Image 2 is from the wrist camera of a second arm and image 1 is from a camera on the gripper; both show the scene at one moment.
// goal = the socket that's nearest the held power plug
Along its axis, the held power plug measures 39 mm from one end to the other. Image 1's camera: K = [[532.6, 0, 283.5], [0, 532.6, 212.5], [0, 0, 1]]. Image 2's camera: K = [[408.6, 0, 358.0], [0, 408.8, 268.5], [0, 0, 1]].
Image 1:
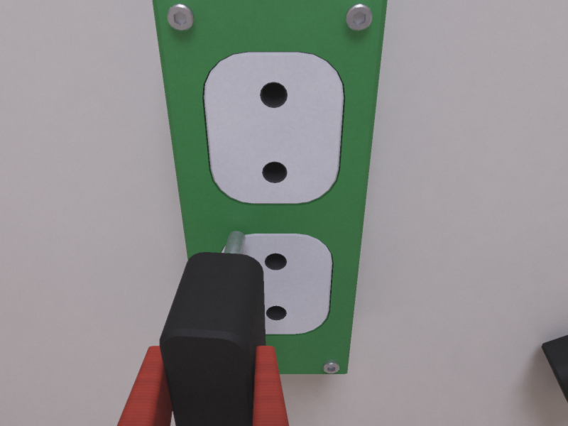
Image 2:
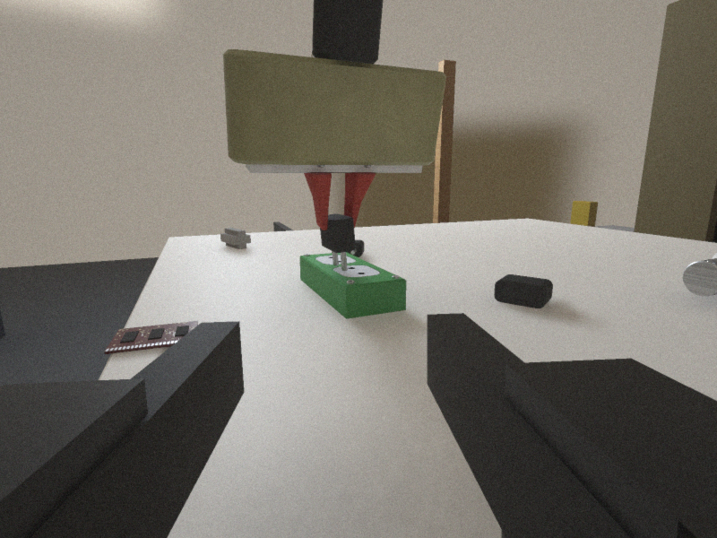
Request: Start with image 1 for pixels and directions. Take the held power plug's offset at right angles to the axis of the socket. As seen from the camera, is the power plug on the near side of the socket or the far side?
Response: near

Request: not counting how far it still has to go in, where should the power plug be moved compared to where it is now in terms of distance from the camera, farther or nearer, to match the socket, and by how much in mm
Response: farther, 8.6 mm

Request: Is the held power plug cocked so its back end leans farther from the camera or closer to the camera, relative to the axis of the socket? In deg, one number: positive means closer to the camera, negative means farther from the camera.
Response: 0

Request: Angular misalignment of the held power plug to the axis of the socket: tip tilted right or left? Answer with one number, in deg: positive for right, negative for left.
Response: 5

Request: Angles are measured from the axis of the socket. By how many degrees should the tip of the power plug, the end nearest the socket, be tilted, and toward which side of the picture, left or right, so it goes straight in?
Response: 5° to the left
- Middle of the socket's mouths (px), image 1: (276, 288)
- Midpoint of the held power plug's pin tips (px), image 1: (239, 265)
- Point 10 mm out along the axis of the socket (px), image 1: (275, 315)
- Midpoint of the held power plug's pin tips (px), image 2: (340, 267)
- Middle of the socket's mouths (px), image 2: (356, 270)
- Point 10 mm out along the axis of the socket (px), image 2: (356, 257)
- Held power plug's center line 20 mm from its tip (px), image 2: (337, 242)
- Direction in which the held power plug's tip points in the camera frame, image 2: [0.08, 0.96, 0.26]
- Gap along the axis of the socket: 1.2 mm
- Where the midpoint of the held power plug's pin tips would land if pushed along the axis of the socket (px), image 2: (340, 269)
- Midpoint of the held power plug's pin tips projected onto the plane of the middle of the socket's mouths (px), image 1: (239, 262)

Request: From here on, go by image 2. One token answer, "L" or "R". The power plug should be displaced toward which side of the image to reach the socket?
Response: R

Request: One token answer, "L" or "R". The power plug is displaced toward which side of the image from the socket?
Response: L

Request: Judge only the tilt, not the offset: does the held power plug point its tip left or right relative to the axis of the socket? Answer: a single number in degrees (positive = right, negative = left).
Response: 4

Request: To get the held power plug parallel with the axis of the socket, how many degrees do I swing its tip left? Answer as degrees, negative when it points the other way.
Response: 4
